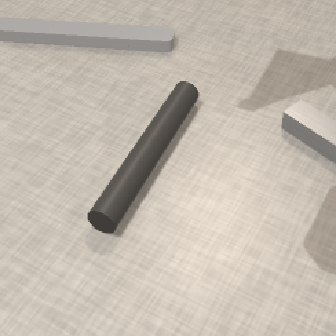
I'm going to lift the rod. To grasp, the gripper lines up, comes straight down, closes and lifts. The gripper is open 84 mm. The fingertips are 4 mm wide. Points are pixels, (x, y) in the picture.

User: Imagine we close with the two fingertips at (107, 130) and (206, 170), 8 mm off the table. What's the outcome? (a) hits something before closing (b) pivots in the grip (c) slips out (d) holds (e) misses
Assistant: d
